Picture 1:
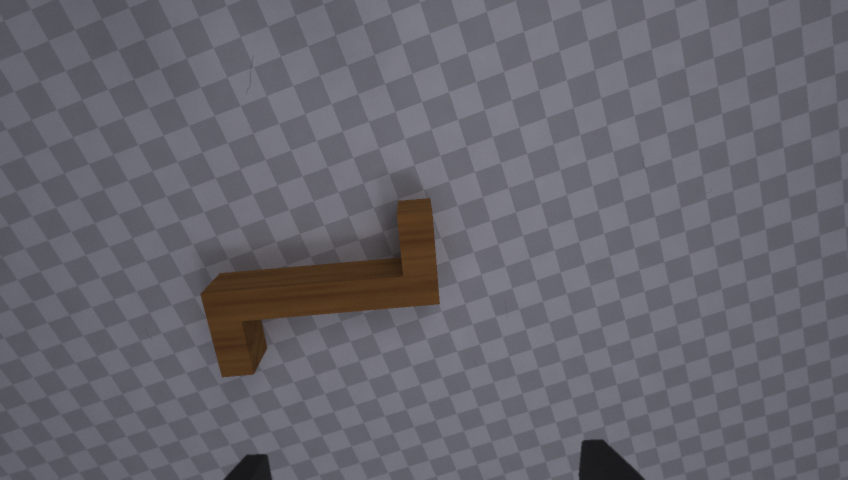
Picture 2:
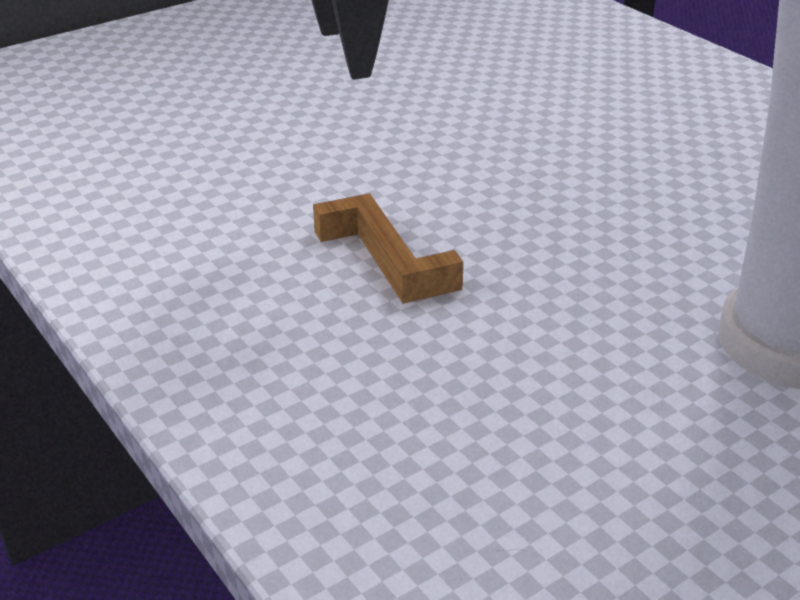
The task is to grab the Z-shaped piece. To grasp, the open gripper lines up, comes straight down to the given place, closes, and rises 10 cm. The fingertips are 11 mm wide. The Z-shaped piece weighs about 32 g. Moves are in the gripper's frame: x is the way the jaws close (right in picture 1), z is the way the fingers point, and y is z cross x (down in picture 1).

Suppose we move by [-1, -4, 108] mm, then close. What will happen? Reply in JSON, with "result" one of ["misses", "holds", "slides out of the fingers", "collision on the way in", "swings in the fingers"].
{"result": "misses"}
